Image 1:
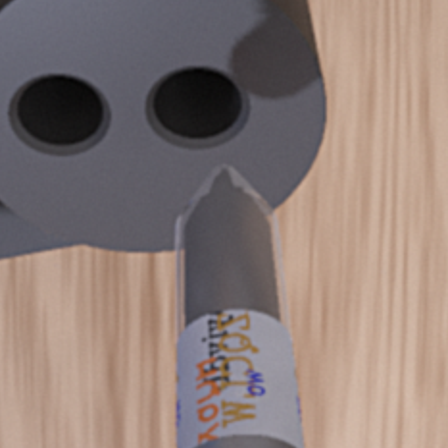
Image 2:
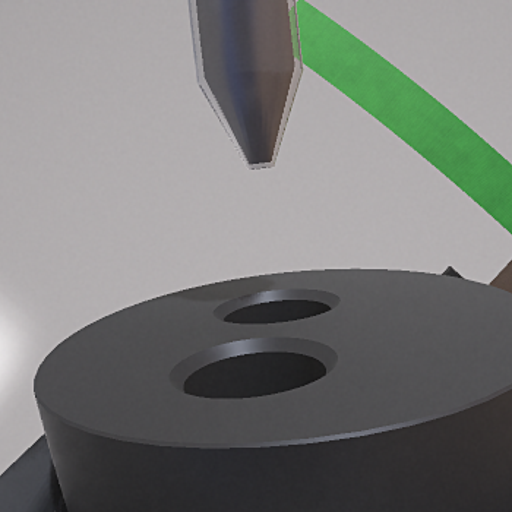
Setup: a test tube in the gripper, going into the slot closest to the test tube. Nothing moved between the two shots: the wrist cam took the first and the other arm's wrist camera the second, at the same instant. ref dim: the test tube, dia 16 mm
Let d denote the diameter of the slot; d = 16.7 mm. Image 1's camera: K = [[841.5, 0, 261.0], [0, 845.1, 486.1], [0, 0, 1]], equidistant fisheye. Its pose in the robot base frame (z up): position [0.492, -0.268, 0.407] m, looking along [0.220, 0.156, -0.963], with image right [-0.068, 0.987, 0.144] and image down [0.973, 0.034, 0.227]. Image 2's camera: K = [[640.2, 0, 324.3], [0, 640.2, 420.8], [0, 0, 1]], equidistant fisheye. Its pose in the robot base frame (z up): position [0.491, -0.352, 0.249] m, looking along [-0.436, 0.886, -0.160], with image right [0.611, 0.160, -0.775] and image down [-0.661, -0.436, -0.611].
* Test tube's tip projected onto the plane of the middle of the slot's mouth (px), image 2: (273, 297)
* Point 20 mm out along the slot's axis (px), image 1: (197, 175)
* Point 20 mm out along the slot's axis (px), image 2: (263, 174)
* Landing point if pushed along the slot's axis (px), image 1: (221, 104)
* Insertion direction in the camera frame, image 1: [-0.05, -0.87, 0.49]
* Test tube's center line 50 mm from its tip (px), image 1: (238, 414)
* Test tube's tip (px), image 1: (223, 173)
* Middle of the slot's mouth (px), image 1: (197, 108)
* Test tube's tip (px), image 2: (260, 168)
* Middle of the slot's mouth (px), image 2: (276, 304)
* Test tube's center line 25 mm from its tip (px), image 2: (242, 11)
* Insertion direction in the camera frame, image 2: [0.08, 0.90, 0.43]

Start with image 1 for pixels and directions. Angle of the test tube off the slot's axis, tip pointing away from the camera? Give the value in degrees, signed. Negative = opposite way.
1

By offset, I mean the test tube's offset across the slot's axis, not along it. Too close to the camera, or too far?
Too close.

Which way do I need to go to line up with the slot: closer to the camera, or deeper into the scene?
Deeper into the scene.
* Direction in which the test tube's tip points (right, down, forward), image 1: [-0.07, -0.86, 0.51]
